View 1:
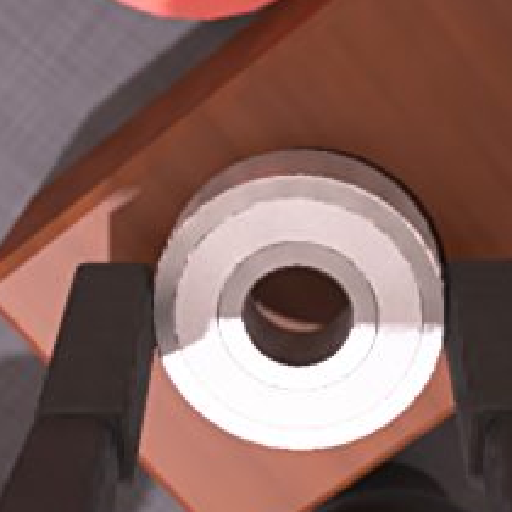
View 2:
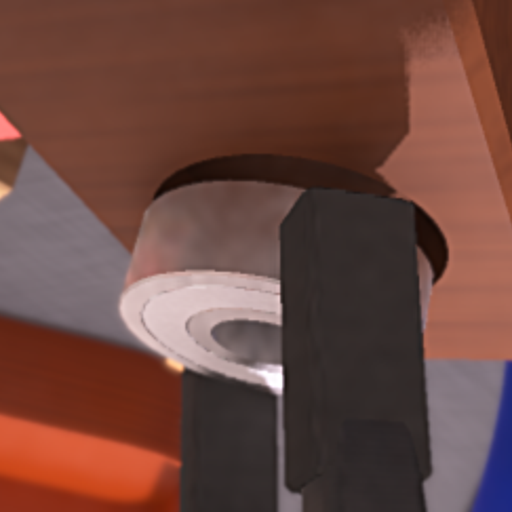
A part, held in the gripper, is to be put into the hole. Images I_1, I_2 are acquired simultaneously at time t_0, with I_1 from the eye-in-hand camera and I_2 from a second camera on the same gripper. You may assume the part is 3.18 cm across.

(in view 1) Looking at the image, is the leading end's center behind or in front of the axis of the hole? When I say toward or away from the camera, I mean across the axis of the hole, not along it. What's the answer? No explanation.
In front
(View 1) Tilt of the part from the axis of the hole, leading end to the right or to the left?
Right
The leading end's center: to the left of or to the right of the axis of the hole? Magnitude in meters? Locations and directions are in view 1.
0.0007 m left
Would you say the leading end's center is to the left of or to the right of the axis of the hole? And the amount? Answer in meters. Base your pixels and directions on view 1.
0.0007 m left
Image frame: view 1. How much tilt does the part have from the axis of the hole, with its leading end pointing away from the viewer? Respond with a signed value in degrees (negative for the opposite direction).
0.4
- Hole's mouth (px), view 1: [307, 281]
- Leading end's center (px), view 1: [301, 282]
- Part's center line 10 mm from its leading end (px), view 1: [297, 317]
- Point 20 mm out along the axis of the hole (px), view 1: [307, 356]
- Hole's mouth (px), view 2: [299, 240]
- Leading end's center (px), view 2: [286, 259]
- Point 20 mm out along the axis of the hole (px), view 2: [264, 412]
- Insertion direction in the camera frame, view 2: [0.17, -0.89, 0.43]
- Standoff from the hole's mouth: 0.0023 m
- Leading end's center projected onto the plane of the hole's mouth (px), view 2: [290, 241]
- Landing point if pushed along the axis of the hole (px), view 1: [301, 274]
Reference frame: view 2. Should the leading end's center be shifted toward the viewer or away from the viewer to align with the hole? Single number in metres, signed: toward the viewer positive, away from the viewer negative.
0.0005
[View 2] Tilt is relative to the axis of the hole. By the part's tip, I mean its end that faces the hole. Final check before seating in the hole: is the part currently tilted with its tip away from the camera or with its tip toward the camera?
It is tilted with its tip 2.0° toward the camera.
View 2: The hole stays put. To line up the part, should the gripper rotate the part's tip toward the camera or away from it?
Rotate the tip 2.0° away from the camera.
